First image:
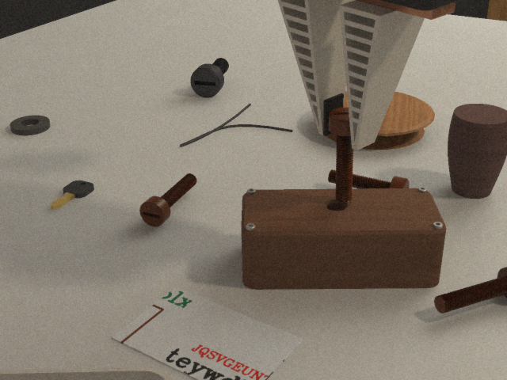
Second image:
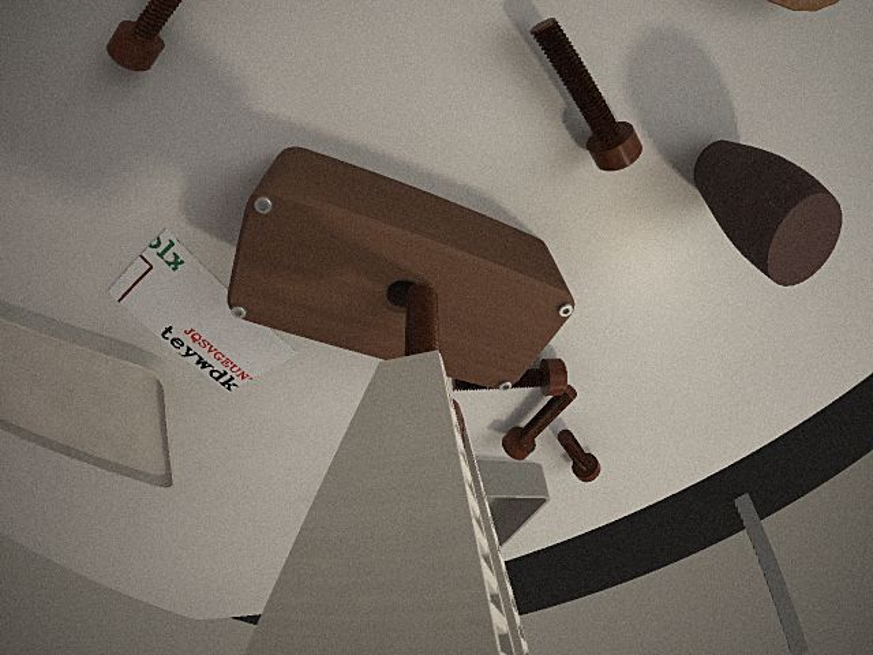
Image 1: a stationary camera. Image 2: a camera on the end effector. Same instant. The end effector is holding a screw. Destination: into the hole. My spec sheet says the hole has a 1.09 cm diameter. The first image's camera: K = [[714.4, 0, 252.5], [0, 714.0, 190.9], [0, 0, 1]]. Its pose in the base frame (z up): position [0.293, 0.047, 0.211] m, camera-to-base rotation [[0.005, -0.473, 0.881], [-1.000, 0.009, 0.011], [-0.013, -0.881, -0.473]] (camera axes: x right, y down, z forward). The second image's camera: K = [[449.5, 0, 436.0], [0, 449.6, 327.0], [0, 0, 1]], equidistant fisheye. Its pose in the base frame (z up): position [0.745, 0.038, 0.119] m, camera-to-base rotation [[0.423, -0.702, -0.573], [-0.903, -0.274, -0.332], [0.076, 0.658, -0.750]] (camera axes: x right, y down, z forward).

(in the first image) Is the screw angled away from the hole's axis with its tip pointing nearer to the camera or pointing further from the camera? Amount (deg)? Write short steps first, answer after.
If it were straight, the screw would be seen about 61° from end-on
It's seen about 58° from end-on
Its back end leans 61 - 58 = 3° nearer to the camera, so its tip points further from the camera
Answer: 3 degrees further
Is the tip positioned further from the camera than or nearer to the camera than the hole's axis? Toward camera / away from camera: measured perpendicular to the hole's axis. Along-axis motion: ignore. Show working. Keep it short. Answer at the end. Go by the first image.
The first image: tip at (343, 199), hole at (335, 205)
The second image: tip at (421, 294), hole at (402, 296)
Let g be the gap along the axis, d the offset away from the first image's camera, and s the offset to the right in the first image
s ≈ 4.4 mm
In the first image it looks 3.7 mm out along the axis: 0.87 g + 0.49 d = 3.7
In the second image it looks -0.5 mm out along the axis: 0.61 g - 0.68 d + 0.41 s = -0.5
Solving: g = 1.6 mm, d = 4.8 mm
Answer: Further
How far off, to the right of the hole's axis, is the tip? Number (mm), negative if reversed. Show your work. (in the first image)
Tip at (343, 199), hole at (335, 205)
Gap along the axis ≈ 1.6 mm
Pushed straight in, it lands at (343, 201)
Its miss has a component of 7.4 px to the right
Scale that way ≈ 1.69 px/mm
Offset = 7.4 / 1.69 = 4.4 mm
Answer: 4.4
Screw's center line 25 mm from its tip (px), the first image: (344, 162)
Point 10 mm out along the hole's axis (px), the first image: (336, 190)
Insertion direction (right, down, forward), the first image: [0.01, 0.88, 0.47]
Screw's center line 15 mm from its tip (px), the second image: (422, 326)
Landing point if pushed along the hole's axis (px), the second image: (421, 291)
